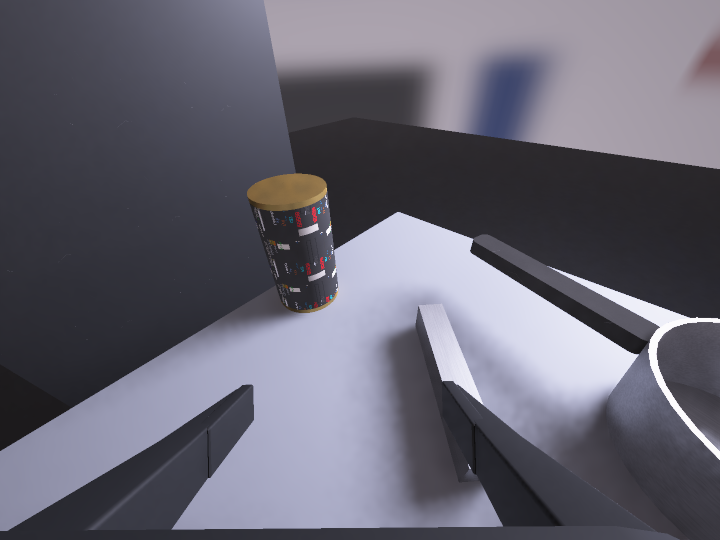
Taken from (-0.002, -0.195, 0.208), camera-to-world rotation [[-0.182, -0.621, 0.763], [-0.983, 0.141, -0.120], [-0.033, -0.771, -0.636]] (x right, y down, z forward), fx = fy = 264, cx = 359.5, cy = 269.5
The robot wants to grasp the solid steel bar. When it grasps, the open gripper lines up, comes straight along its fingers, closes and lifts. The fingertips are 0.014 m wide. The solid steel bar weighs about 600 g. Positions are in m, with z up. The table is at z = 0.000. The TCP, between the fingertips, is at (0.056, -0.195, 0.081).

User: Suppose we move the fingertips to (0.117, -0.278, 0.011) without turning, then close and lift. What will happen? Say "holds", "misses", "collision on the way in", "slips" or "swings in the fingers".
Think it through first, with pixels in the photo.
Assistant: Open fingertips: (385, 348) and (489, 346)
Their height above the table: 0.011 m
Way in: clear.
The fingers overlap it by 0.036 m from their tips.
Width at the pads: 0.023 m
Once gripped, the pads press on it head-on.
Weight: about 600 g
Center of mass: (448, 376)
The pads can hold that.
Answer: holds
